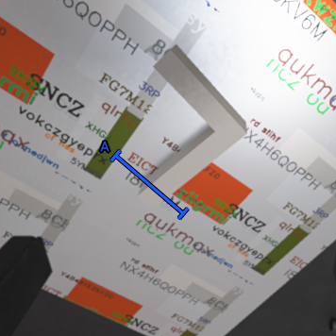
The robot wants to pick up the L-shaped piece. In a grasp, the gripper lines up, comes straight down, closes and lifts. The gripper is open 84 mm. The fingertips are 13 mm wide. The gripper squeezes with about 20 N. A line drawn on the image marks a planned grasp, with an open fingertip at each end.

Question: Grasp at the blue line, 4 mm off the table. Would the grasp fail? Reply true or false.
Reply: false
